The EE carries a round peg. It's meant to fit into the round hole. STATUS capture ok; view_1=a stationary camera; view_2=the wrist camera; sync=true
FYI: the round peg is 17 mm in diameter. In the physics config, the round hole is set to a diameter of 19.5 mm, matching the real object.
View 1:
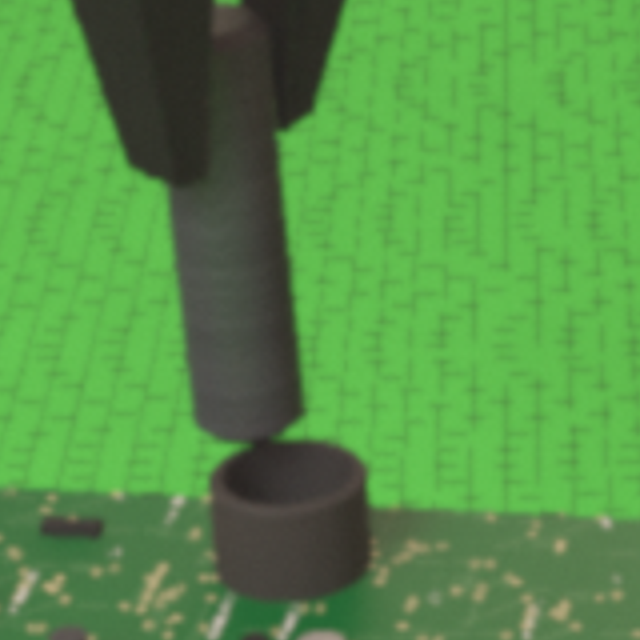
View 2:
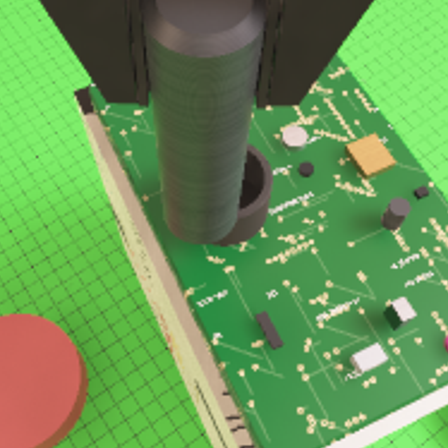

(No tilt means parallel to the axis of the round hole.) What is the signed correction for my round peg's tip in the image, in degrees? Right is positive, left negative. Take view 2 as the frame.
2°
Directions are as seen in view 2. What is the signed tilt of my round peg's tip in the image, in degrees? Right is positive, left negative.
-2°
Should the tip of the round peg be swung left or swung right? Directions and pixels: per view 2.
It should be swung right.
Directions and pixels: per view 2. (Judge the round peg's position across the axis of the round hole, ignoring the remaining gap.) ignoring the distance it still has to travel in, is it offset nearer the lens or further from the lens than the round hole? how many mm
nearer the lens, 11 mm
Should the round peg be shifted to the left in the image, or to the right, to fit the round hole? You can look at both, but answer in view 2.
It should be shifted to the right.
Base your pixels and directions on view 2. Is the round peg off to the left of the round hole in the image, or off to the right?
It's off to the left.
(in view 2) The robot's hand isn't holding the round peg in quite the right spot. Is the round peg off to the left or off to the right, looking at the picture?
It's off to the left.
